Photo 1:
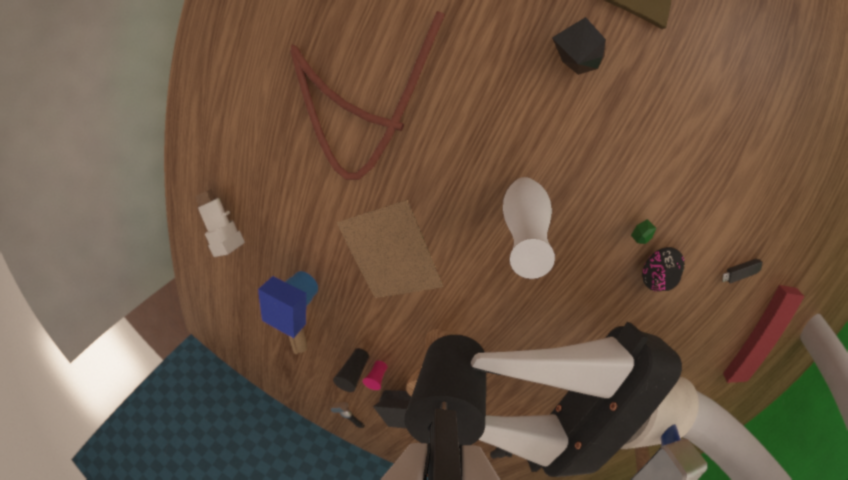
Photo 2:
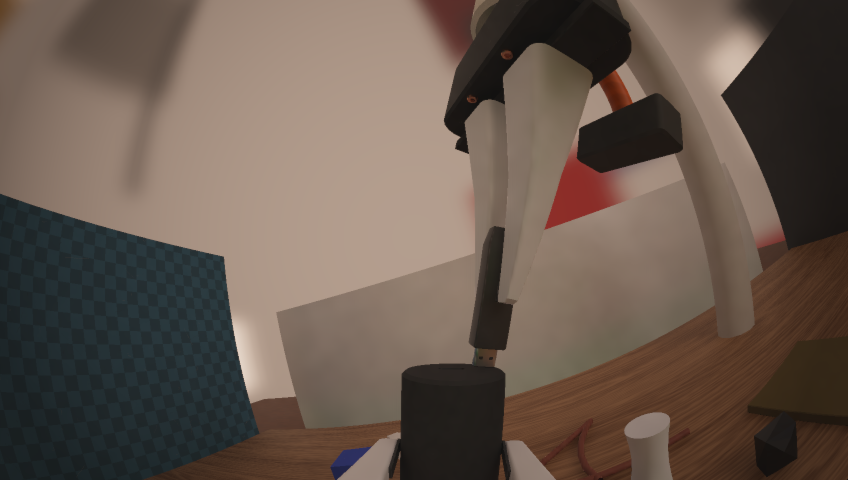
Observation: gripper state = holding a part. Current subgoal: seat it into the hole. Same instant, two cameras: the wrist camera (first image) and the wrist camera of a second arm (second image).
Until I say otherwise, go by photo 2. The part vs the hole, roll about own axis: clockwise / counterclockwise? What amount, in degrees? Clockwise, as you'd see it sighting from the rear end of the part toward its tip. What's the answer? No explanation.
13° counterclockwise

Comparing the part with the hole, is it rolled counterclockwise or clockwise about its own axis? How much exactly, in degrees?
13° counterclockwise

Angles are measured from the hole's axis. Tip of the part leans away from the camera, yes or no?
Yes

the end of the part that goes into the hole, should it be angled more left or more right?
right

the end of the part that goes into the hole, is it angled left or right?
left
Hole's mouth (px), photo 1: (433, 424)
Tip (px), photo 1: (442, 409)
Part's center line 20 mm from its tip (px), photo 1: (443, 442)
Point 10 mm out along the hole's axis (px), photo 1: (429, 442)
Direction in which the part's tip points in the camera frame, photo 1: [0.07, -0.09, 0.99]
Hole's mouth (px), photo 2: (451, 368)
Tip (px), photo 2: (483, 366)
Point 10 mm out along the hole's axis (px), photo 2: (451, 340)
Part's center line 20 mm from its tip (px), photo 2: (492, 309)
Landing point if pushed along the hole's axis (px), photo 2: (483, 368)
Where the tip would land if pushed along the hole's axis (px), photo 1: (443, 408)
